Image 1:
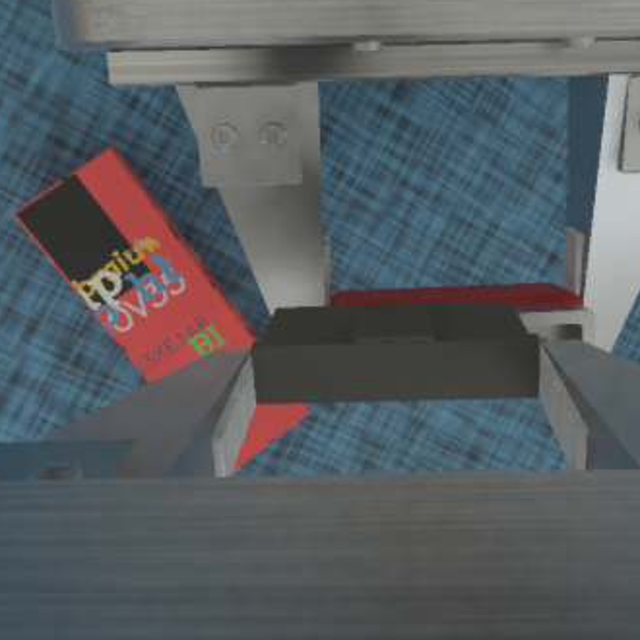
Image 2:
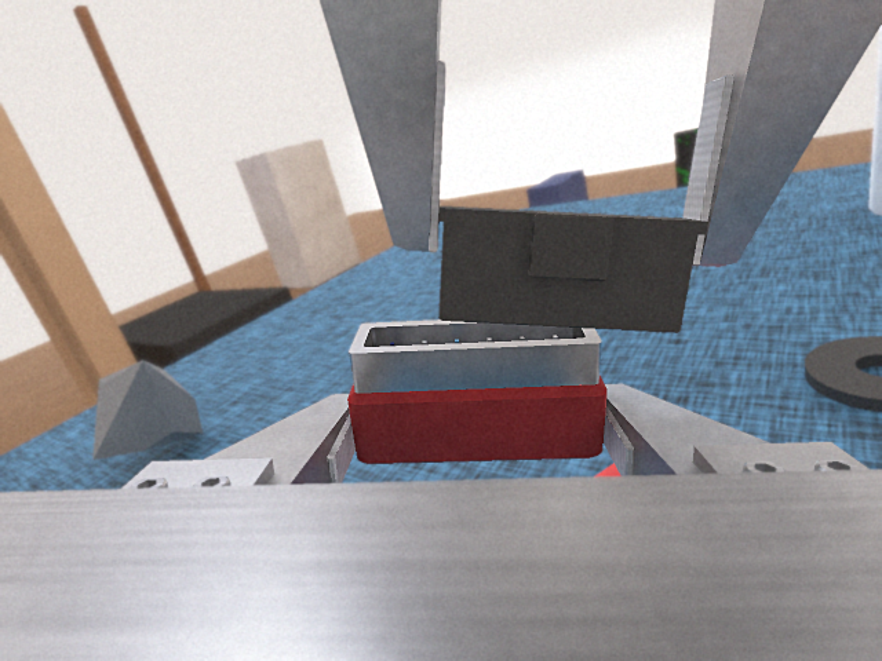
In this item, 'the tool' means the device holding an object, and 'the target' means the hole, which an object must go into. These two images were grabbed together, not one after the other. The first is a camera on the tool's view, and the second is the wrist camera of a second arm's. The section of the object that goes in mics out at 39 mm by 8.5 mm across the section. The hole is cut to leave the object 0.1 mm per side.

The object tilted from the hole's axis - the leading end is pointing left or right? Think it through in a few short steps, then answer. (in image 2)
Leading end at (555, 320)
10 mm back along its center line: (561, 261)
If it were straight, that would be at (556, 263)
The difference has a component of 6.0 px right
At about 6.34 px/mm, that's 6.0 / 6.34 = 0.9 mm
Its tail end leans asin(0.9 / 10) = 5° that way, so its leading end points left
So: Left
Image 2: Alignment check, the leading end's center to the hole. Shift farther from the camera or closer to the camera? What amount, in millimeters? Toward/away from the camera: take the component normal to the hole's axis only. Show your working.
Image 2: leading end at (555, 320), hole at (472, 332)
Image 1: leading end at (393, 327), hole at (471, 353)
Let g be the gap along the axis, d the offset away from image 2's camera, and s the offset to the right in image 2
s ≈ 14.3 mm
In image 2 it looks 1.4 mm out along the axis: 0.91 g + 0.41 d - 0.03 s = 1.4
In image 1 it looks -6.7 mm across the axis (right is positive): -0.71 d - 0.7 s = -6.7
Solving: g = 4.1 mm, d = -4.7 mm
So: 4.7 mm farther
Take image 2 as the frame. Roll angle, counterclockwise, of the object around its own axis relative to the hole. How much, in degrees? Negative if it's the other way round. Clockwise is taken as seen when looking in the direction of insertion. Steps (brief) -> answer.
Across its leading end, its midline runs from (438, 314) to (671, 326)
Matched to the hole, that would run from (439, 314) to (672, 327)
So it's rolled about 1° counterclockwise
So: 1
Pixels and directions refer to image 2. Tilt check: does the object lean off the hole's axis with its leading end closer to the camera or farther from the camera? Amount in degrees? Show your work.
If it were straight, the object would be seen about 67° from end-on
It's seen about 76° from end-on
Its tail end leans 76 - 67 = 9° farther from the camera, so its leading end points closer to the camera
So: 9 degrees closer
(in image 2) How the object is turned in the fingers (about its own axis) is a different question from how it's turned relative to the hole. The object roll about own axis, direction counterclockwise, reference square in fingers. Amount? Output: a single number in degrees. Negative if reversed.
0
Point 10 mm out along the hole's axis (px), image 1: (485, 368)
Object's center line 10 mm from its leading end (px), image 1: (394, 351)
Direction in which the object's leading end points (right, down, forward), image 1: [0.05, -0.26, 0.96]
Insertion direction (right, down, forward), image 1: [-0.06, -0.11, 0.99]
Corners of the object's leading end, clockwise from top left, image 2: (439, 308), (661, 320), (682, 333), (438, 321)
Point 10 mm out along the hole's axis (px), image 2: (470, 280)
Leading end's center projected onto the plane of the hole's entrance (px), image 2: (554, 343)
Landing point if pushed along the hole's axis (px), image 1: (390, 322)
